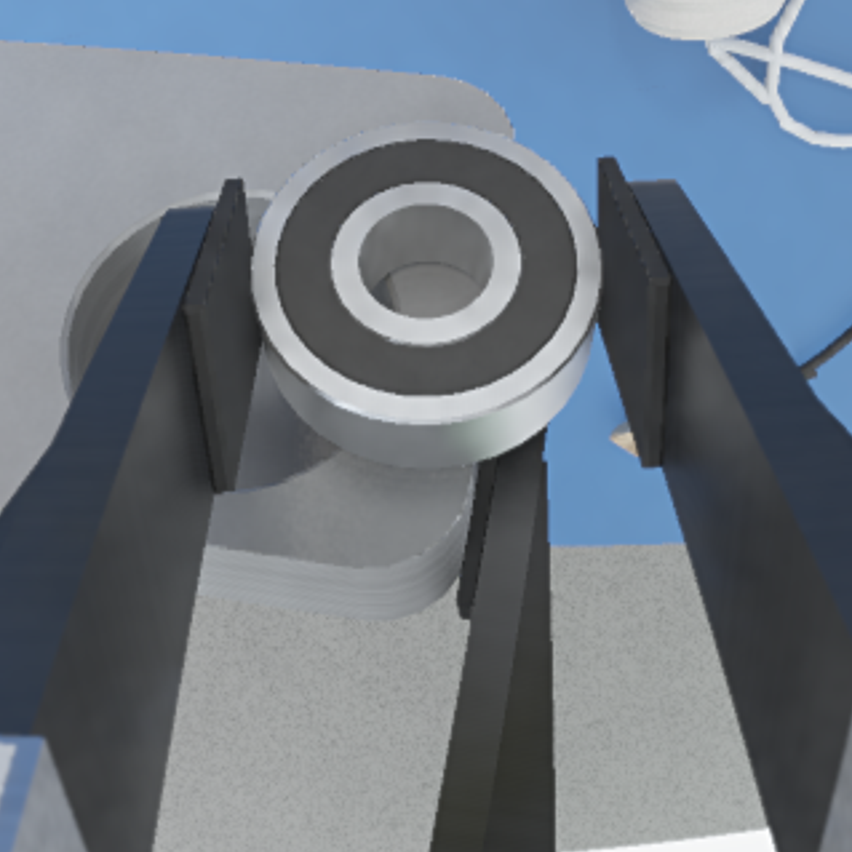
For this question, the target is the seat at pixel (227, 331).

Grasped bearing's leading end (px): (427, 314)
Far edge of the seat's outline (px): (211, 197)
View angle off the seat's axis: 30°
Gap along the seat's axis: 0.9 mm
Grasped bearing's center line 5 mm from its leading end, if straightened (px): (426, 285)
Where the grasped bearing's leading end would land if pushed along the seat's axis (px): (427, 320)
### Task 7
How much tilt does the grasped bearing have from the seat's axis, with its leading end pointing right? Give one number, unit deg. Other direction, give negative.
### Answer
0
